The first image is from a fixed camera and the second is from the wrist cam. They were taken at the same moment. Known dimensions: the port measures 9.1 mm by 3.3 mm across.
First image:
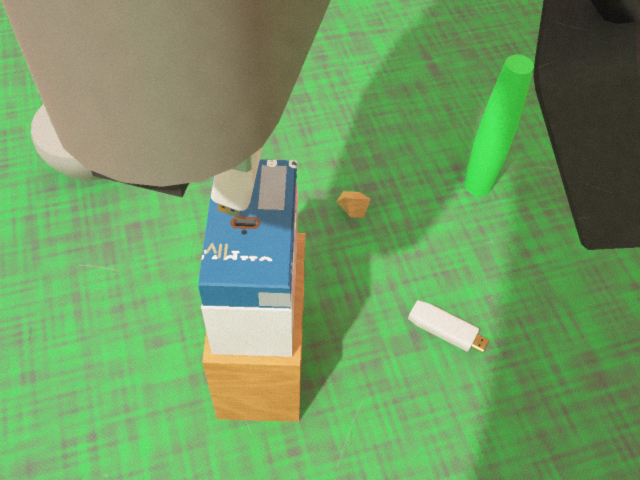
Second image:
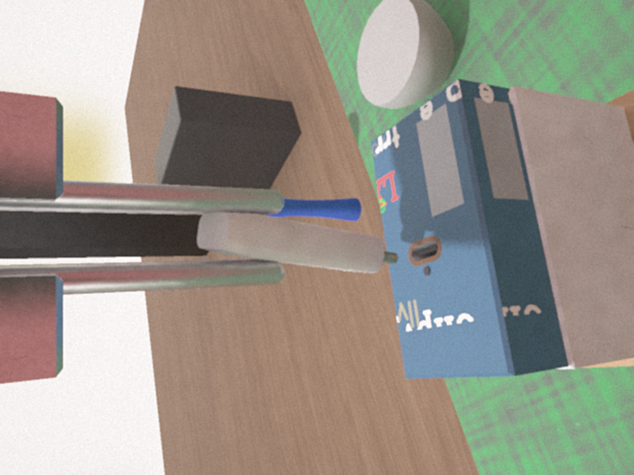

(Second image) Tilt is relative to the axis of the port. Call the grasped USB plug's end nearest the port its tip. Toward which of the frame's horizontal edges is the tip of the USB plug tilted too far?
Toward the bottom edge
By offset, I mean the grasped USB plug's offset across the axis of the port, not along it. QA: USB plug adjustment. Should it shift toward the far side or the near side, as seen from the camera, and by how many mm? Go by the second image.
Near side, 5.8 mm
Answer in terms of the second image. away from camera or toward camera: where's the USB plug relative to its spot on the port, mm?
away from camera, 5.8 mm
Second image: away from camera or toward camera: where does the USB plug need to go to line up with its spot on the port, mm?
toward camera, 5.8 mm
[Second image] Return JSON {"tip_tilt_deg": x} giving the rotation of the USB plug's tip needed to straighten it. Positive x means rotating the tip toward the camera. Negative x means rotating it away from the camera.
{"tip_tilt_deg": 9.9}
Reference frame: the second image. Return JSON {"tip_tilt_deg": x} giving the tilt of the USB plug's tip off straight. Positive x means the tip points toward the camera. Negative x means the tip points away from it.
{"tip_tilt_deg": -9.9}
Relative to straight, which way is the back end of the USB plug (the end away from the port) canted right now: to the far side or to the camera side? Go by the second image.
Camera side
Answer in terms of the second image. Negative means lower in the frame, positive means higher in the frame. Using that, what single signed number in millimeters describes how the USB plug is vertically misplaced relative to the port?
-1.3 mm
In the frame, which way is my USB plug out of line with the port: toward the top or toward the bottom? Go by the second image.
bottom
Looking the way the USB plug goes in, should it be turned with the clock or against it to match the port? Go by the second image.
Against it
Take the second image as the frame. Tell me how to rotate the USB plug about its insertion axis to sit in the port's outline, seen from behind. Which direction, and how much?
Counterclockwise, 14.1 degrees
